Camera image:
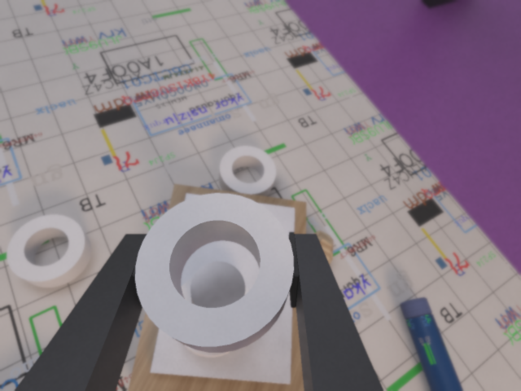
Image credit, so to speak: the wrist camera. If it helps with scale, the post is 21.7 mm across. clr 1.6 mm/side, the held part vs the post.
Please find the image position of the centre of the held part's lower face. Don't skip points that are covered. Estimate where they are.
(220, 277)
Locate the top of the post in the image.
(218, 287)
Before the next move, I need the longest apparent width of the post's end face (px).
56 px
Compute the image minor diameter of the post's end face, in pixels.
54 px
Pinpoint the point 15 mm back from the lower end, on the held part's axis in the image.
(215, 262)
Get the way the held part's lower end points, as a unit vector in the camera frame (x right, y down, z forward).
[0.00, 0.49, 0.87]
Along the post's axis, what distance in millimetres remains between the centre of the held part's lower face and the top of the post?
Hard to tell from nearly end-on: roughly 27 to 42 mm. A look from the side would settle it.
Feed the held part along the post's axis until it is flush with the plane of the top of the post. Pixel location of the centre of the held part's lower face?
(216, 297)
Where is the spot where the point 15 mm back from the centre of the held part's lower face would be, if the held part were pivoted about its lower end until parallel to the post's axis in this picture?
(223, 263)
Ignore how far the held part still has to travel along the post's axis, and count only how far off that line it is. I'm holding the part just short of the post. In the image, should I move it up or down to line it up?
up
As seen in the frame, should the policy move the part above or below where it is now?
Above
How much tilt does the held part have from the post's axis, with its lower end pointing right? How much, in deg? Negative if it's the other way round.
8.9
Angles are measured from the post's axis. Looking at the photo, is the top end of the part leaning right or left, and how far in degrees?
Left, 8.9°
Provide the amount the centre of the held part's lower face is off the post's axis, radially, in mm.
3.9 mm
